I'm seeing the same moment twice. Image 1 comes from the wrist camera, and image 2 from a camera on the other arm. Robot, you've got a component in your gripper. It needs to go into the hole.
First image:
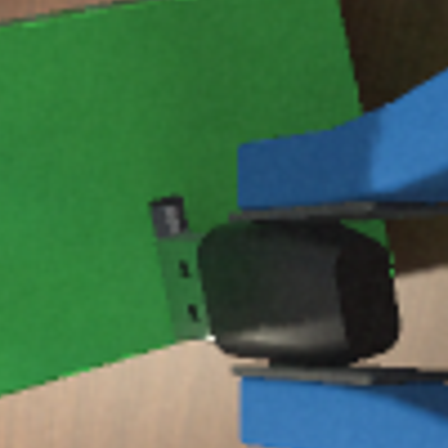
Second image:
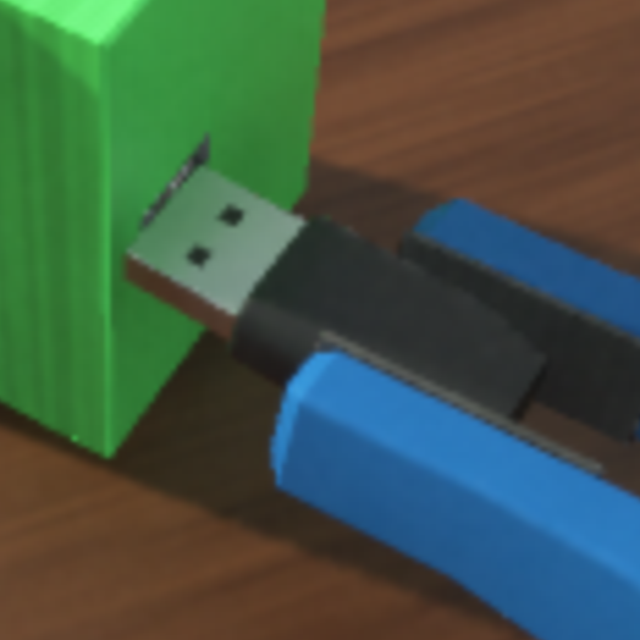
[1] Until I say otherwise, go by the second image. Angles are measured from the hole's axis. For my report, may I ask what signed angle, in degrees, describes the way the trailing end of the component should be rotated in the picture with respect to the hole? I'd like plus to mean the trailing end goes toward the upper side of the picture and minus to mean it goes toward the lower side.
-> +3°

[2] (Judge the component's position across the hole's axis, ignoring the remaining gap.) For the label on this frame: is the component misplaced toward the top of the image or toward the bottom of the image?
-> Bottom

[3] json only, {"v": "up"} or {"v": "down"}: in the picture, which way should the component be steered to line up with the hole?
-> {"v": "up"}

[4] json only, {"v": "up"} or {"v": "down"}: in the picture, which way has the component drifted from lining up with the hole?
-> {"v": "down"}

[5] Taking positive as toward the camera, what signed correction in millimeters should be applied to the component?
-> -3.4 mm

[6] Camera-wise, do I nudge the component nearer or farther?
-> farther

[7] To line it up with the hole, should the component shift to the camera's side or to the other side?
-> the other side

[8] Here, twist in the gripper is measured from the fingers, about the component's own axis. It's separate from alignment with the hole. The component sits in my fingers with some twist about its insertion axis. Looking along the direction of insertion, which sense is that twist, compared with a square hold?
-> Counterclockwise
